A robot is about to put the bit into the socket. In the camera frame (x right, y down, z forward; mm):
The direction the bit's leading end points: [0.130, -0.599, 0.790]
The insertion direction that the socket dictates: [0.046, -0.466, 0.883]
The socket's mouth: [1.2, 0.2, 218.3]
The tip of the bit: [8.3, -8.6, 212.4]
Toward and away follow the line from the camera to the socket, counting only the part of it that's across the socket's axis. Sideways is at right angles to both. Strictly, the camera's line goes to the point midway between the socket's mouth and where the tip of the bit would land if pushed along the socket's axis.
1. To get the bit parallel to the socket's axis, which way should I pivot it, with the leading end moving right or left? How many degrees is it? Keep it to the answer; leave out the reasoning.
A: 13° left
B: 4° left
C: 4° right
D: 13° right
B
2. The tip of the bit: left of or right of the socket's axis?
right
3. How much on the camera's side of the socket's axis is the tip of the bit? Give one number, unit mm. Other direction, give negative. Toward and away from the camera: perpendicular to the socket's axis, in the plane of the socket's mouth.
10.9
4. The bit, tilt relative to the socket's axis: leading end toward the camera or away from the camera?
toward
